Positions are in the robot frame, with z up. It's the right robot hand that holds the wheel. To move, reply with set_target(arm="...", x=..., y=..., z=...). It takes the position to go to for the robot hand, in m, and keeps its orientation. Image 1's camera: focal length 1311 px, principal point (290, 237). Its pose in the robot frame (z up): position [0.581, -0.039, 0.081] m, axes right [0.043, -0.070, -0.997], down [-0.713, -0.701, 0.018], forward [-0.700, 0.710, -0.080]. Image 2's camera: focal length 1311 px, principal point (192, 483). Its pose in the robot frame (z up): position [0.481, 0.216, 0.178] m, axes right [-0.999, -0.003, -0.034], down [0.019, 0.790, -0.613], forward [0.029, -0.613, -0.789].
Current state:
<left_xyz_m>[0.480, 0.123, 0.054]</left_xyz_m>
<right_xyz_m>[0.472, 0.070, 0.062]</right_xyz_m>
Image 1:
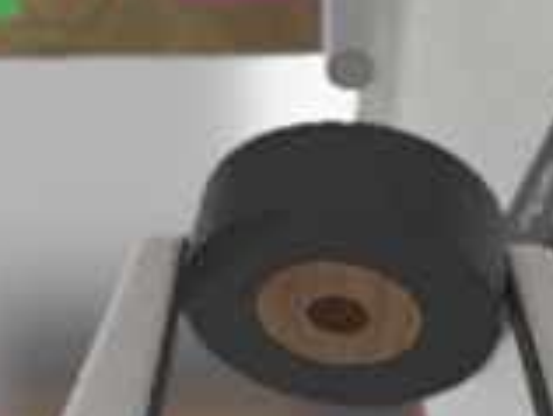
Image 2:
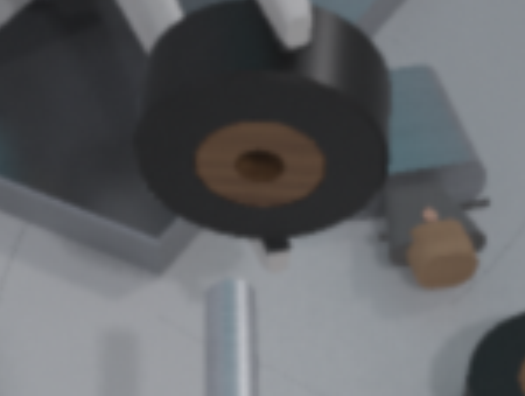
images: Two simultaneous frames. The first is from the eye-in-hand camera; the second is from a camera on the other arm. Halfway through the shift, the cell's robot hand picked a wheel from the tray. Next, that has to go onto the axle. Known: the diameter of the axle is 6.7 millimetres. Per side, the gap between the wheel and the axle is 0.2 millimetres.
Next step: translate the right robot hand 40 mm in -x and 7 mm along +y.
set_target(arm="right", x=0.432, y=0.077, z=0.062)
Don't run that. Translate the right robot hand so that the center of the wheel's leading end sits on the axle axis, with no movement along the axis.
set_target(arm="right", x=0.476, y=0.070, z=0.062)
